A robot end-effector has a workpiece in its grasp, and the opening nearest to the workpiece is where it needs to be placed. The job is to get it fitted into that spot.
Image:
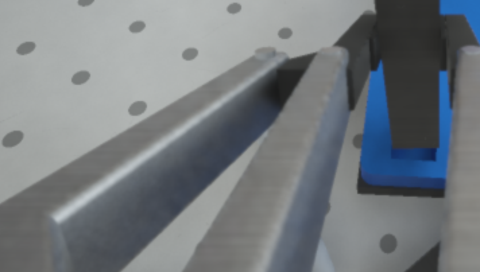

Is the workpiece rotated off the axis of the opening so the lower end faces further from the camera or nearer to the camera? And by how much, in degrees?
16 deg nearer
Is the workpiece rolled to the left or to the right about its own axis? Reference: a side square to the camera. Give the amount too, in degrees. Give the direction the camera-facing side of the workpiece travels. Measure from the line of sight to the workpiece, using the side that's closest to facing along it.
4 deg left
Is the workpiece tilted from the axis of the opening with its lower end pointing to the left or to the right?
right
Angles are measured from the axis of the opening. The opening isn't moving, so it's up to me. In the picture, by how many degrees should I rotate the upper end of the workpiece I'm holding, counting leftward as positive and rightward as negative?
-13°
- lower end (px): [416, 129]
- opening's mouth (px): [414, 137]
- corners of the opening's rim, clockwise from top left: [394, 114], [437, 117], [436, 161], [390, 158]
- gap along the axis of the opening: 11.0 mm
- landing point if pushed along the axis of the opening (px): [414, 137]
